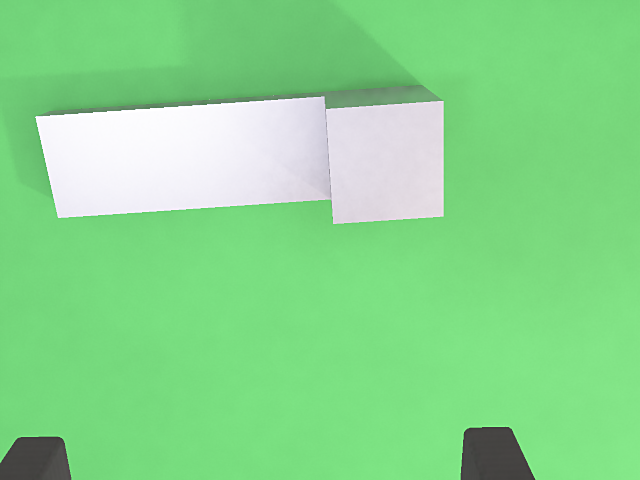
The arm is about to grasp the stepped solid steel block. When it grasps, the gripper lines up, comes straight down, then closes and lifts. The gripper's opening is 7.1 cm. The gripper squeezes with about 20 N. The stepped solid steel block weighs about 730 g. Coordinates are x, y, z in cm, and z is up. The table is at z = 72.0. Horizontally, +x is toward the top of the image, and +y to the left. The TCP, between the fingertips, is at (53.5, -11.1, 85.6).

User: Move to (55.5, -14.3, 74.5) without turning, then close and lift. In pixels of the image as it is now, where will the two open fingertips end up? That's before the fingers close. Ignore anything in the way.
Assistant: (276, 192) and (488, 188)

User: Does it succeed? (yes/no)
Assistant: yes

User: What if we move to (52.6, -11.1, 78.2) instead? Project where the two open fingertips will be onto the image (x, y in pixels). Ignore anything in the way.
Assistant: (164, 320) and (403, 315)

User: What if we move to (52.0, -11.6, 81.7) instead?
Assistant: (153, 408) and (438, 402)

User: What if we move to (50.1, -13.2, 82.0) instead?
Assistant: (220, 477) and (499, 471)

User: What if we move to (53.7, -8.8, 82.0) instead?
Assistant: (24, 358) and (329, 351)

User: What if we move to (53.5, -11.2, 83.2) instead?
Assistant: (112, 395) and (439, 388)

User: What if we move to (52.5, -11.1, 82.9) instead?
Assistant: (119, 422) and (431, 415)
